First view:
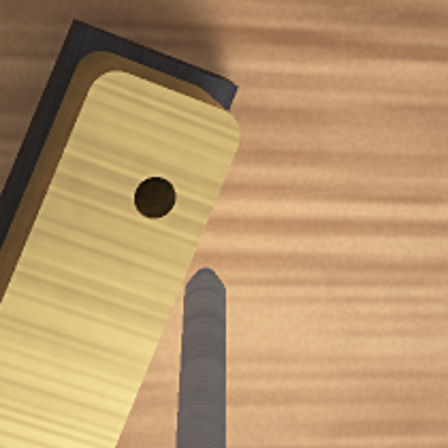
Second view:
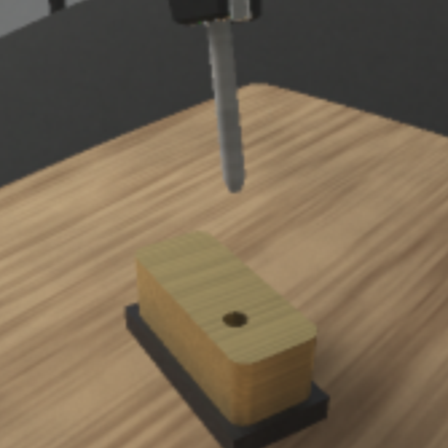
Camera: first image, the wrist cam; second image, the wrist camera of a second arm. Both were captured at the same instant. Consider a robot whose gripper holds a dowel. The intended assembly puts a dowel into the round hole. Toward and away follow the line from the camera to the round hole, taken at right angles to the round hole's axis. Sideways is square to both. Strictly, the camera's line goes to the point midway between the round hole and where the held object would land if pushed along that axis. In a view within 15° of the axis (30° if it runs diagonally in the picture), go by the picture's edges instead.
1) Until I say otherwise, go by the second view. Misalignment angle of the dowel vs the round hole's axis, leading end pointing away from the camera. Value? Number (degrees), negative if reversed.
-19
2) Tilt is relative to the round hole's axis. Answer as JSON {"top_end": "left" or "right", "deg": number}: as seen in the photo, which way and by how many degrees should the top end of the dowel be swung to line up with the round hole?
{"top_end": "right", "deg": 6}
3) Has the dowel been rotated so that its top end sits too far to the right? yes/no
no
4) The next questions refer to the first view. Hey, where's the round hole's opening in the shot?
(155, 197)
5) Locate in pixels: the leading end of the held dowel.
(205, 277)
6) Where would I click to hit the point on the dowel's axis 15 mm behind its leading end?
(203, 369)
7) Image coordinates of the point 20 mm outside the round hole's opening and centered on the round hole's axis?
(182, 243)
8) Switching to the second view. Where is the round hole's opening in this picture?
(235, 319)
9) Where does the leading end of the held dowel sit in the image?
(235, 191)
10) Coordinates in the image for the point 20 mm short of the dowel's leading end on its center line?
(225, 89)
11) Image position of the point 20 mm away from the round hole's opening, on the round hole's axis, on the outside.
(236, 241)
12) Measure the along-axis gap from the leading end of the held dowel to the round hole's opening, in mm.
32
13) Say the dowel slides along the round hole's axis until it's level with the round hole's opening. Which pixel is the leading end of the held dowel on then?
(233, 320)
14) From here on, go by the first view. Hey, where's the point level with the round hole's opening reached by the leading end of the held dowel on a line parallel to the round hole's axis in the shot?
(158, 198)
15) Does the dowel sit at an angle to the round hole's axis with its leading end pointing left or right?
Right
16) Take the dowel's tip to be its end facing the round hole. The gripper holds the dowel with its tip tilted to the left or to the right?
The tip is tilted to the right.
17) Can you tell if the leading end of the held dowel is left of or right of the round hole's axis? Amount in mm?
0 mm
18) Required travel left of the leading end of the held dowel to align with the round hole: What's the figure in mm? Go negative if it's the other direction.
0
